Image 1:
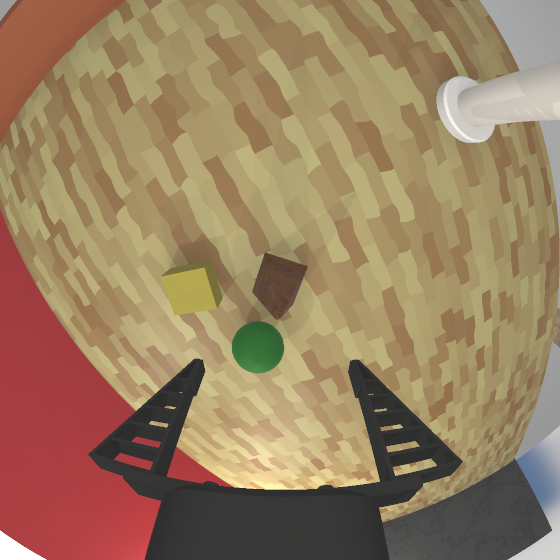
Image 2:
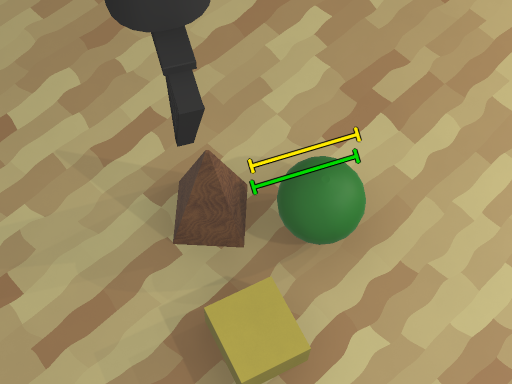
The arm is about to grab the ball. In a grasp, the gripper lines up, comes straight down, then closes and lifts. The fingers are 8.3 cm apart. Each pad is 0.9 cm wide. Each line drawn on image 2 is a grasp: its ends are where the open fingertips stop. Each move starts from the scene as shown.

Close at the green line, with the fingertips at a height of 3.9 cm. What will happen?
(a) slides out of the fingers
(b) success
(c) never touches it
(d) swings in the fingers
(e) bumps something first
a

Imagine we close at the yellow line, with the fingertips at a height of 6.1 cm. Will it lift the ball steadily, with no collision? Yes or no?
No
